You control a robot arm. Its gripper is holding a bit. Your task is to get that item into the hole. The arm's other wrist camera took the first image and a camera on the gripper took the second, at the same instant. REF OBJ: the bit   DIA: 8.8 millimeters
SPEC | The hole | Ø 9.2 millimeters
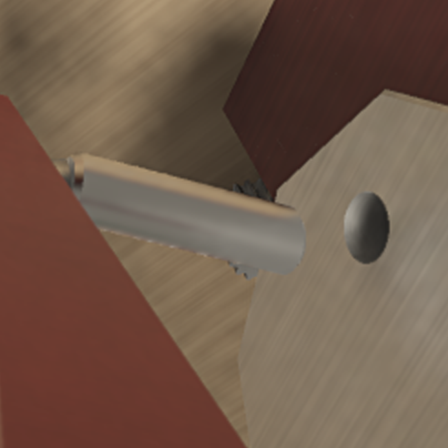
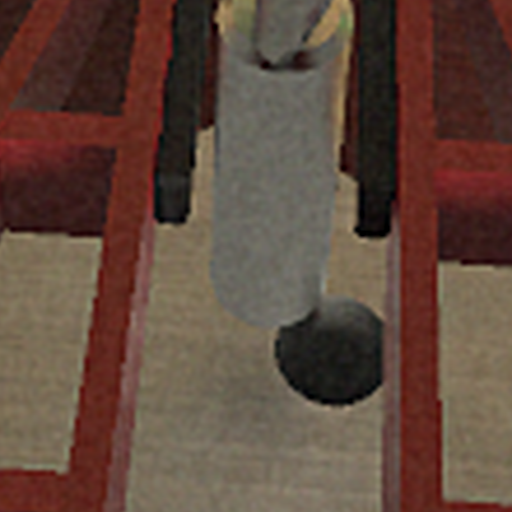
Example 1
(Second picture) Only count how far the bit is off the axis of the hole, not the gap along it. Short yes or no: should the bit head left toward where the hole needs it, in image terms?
No
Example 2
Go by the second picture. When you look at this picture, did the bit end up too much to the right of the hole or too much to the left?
left
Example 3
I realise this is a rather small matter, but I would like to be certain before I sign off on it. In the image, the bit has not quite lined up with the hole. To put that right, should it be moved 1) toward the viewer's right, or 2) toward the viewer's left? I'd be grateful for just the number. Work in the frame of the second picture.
1
